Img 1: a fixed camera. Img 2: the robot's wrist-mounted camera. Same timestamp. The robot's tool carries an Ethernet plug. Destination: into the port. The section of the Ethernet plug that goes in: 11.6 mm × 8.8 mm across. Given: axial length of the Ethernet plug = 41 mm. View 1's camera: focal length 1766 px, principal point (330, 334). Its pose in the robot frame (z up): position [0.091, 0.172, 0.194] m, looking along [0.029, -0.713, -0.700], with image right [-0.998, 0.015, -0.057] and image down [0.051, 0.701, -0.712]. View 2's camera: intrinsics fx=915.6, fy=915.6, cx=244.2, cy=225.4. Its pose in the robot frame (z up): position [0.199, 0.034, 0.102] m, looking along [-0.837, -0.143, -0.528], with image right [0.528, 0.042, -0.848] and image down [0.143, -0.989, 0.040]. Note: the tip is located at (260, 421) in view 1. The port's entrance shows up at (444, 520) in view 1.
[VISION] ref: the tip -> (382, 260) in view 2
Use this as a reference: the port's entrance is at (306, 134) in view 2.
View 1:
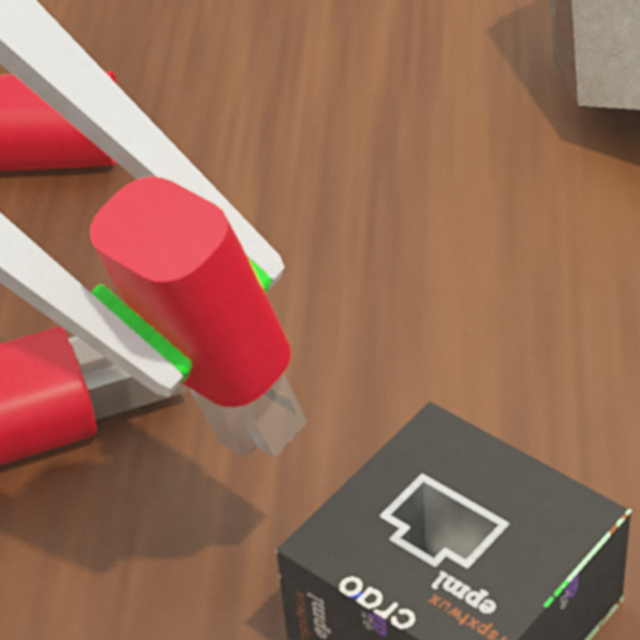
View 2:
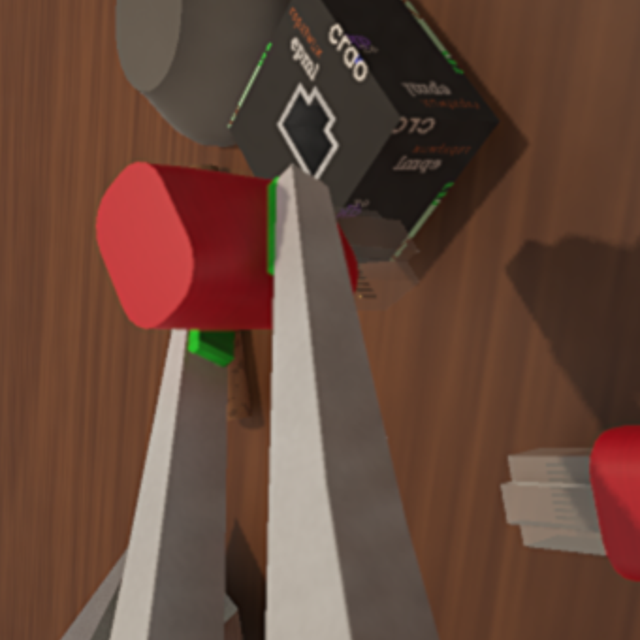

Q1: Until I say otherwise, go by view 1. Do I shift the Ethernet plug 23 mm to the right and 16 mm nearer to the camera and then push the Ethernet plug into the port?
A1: No. Swing the Ethernet plug's rear end 12 degrees to the right and 8 degrees further from the camera, pivoting on its tip. Roll it 3 degrees anticlockwise, as seen from its rear end. Then make that move, and slide it straight in.
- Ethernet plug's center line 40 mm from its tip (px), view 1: (160, 232)
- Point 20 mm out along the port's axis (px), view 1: (442, 412)
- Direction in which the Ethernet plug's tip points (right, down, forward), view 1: [0.26, 0.58, 0.77]
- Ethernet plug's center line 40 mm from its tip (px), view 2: (148, 244)
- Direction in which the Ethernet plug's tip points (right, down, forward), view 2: [0.71, 0.07, 0.70]
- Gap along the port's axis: 3 mm
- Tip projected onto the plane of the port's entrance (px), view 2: (401, 259)
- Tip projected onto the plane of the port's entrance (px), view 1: (262, 438)
